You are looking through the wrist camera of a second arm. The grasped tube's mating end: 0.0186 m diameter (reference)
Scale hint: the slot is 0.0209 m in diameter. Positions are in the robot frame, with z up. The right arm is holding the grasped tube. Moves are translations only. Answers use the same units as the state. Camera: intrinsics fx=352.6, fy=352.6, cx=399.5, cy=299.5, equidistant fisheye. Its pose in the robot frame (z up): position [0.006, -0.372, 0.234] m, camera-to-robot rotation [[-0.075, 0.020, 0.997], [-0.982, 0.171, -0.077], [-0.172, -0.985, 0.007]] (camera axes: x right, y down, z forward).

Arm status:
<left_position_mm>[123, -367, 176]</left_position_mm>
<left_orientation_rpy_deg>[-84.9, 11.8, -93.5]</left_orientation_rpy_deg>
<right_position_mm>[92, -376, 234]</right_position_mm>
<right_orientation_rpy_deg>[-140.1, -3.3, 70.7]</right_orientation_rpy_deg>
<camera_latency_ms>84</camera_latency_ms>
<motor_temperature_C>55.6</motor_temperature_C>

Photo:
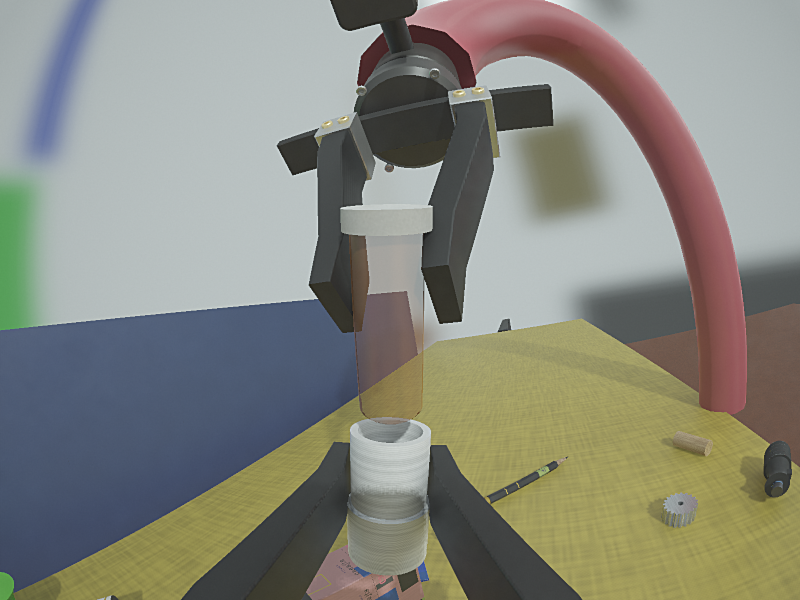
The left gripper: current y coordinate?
-367 mm
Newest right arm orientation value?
[-140.1, -3.3, 70.7]
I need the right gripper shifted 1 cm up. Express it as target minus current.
[0, 0, 10]
